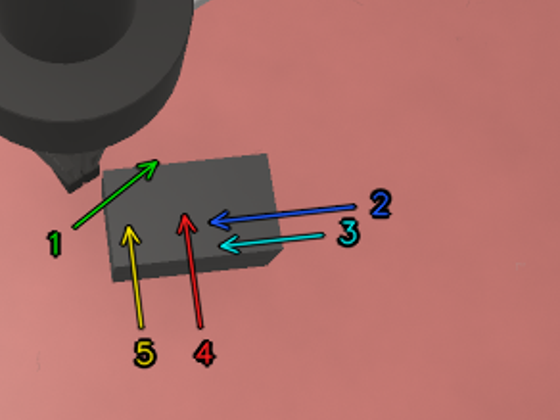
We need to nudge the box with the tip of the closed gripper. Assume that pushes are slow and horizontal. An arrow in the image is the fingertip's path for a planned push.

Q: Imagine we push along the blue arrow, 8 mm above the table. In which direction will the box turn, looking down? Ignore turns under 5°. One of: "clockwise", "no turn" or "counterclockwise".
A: no turn
